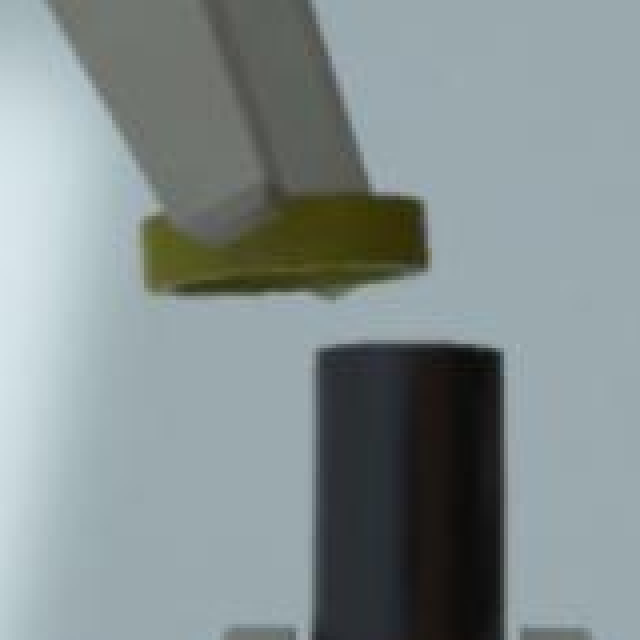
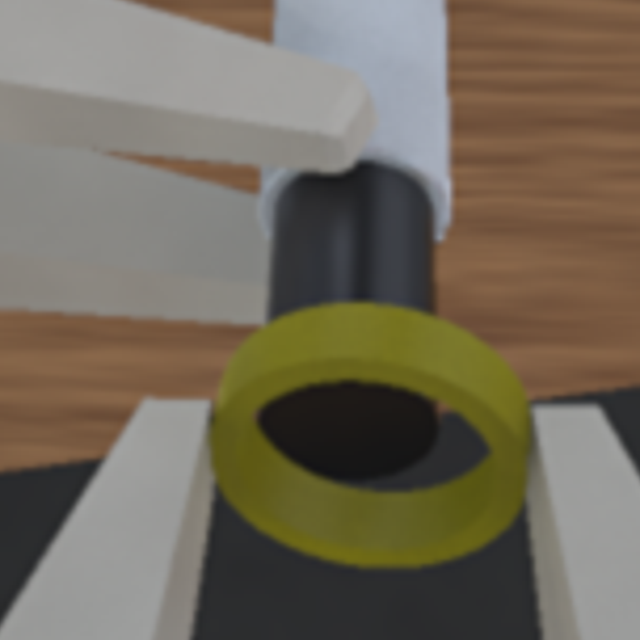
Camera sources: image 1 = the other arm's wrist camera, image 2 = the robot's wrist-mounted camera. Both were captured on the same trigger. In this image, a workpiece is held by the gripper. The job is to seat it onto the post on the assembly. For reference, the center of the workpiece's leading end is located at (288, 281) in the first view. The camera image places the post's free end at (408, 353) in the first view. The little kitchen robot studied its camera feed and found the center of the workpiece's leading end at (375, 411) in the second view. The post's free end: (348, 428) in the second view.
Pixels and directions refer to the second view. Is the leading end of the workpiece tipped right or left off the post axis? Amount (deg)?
6° right
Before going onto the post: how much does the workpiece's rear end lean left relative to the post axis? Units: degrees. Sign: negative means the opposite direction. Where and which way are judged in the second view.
6
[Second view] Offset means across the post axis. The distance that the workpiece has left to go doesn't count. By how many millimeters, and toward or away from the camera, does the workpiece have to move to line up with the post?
15.6 mm away from the camera.
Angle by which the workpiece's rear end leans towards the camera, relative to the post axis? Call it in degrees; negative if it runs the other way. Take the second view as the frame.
3
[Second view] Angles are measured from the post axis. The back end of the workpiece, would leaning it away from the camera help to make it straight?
Yes
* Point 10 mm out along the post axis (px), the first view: (409, 265)
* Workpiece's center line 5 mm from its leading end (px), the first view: (284, 239)
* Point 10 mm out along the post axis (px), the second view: (345, 500)
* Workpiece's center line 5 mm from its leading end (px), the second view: (369, 447)
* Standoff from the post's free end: 9.3 mm
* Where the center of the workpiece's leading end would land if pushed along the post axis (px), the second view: (376, 344)
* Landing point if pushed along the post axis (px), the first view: (287, 360)
